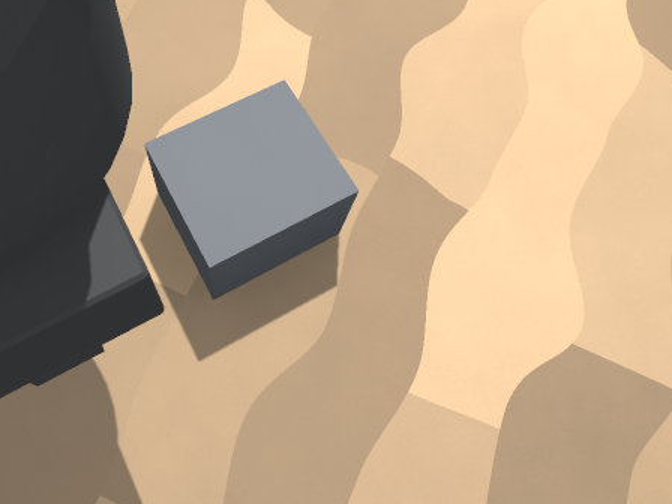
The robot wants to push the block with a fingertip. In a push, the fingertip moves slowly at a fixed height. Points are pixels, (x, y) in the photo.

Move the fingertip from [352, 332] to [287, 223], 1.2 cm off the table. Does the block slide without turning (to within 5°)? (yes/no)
no
